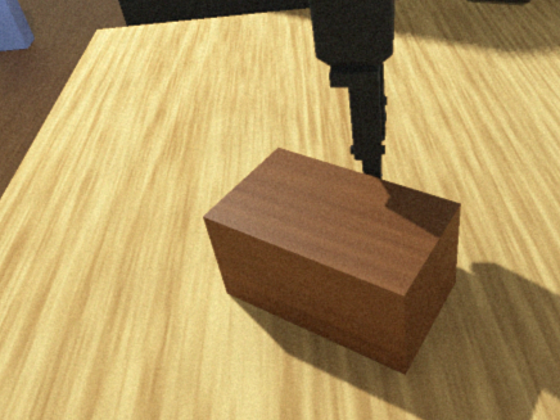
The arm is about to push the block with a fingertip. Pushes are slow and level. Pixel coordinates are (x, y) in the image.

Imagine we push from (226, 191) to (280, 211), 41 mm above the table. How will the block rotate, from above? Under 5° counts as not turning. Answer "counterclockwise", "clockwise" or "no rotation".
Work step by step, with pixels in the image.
In the image, it goes mostly right.
The center of mass is at (336, 251). Projected to the push's height, it's at (334, 233).
The push's line passes through the center of mass.
Pushing right, through the center of mass, slides it with almost no turn.
Answer: no rotation
